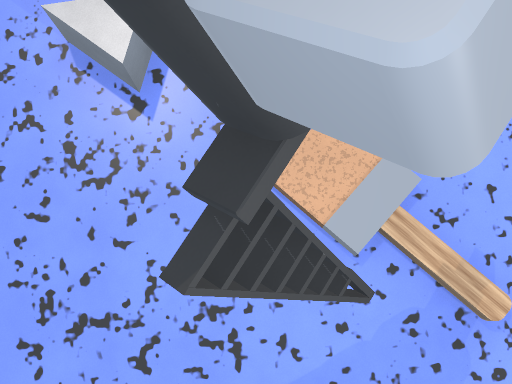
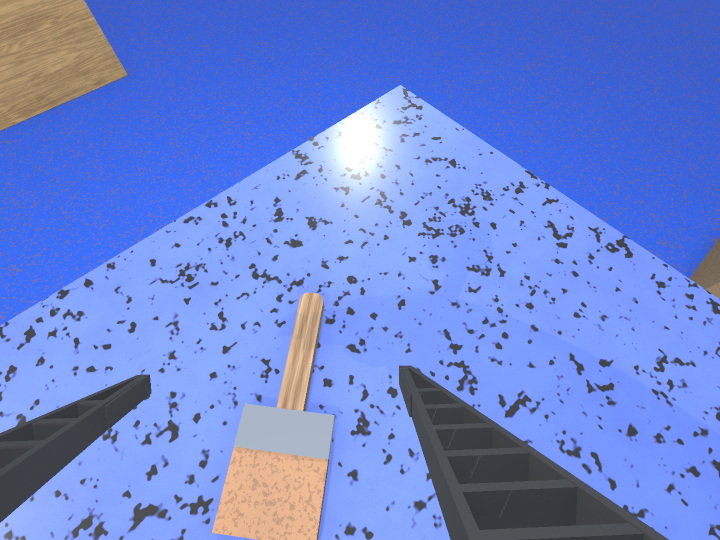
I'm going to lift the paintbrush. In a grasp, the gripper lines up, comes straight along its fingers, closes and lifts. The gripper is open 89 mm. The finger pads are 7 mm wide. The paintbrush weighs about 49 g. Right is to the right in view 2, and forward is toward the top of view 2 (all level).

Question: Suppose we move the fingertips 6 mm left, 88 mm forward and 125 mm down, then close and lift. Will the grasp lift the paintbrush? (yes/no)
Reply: yes
